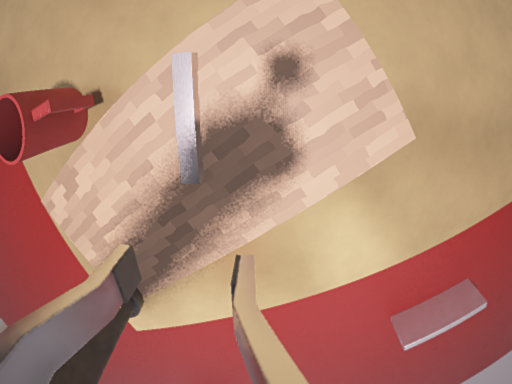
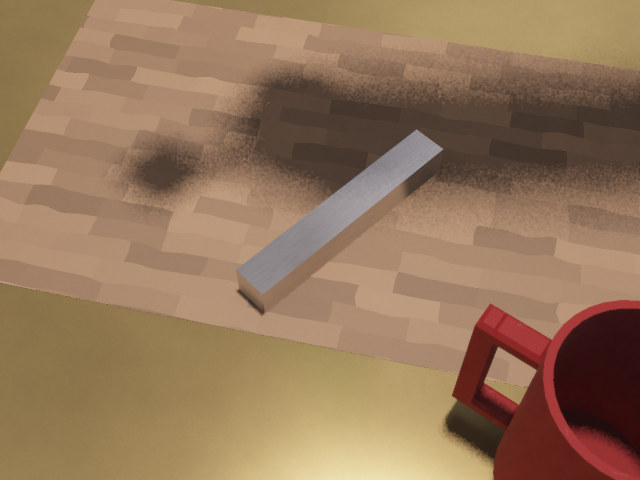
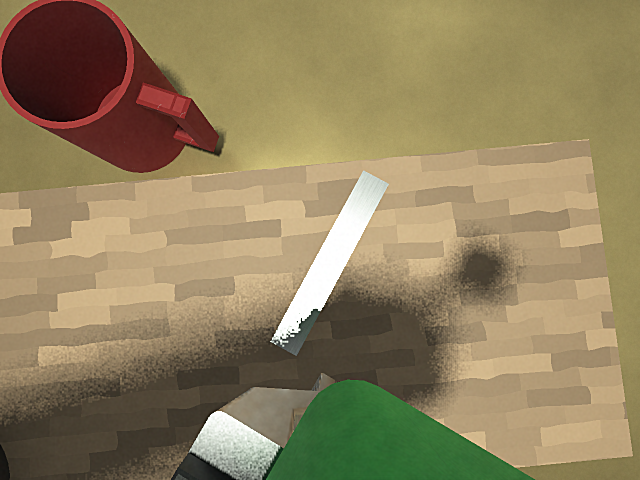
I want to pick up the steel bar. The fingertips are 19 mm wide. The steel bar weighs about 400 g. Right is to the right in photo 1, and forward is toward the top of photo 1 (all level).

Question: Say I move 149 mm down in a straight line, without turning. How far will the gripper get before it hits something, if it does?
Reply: All the way
